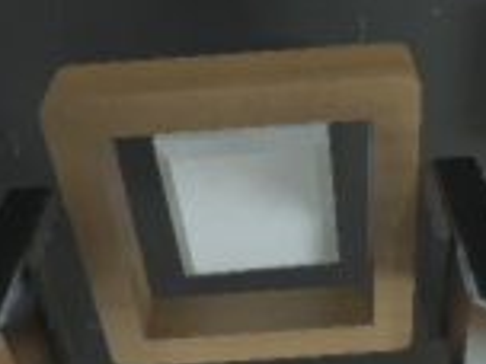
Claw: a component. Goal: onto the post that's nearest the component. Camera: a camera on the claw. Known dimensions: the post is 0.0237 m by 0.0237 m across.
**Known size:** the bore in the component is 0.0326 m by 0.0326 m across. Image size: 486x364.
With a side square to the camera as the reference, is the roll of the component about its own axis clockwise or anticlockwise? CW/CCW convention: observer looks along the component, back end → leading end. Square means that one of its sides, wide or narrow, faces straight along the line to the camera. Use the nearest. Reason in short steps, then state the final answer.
Across its leading end, its midline runs from [91, 213] to [406, 191]
Square to the camera, that would run from [88, 196] to [404, 207]
So it's rolled about 7° anticlockwise
Answer: Anticlockwise
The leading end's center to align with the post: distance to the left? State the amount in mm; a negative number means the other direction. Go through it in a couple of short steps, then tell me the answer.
Leading end at [248, 202], post at [251, 214]
Gap along the axis ≈ 2.8 mm
Pushed straight on, it lands at [248, 191]
Its miss has a component of 3.4 px to the left
Scale that way ≈ 7.1 px/mm
Offset = 3.4 / 7.1 = 0.5 mm
Answer: -0.5
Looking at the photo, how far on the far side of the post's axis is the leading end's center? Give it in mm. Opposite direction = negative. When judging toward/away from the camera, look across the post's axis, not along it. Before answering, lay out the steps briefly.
Leading end at [248, 202], post at [251, 214]
Gap along the axis ≈ 2.8 mm
Pushed straight on, it lands at [248, 191]
Its miss has a component of 23.0 px nearer to the camera
Scale that way ≈ 5.86 px/mm
Offset = 23.0 / 5.86 = 3.9 mm
Answer: -3.9
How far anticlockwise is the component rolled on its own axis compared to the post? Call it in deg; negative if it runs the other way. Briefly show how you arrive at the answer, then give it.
Across its leading end, its midline runs from [91, 213] to [406, 191]
Matched to the post, that would run from [93, 217] to [406, 186]
So it's rolled about 2° clockwise
Answer: -2
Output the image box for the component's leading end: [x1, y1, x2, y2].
[50, 40, 410, 327]
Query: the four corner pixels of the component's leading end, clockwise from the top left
[50, 66], [410, 40], [402, 308], [123, 327]
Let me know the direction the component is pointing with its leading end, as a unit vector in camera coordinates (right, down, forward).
[-0.03, -0.64, 0.77]
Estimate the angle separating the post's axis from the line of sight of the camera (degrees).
35 degrees
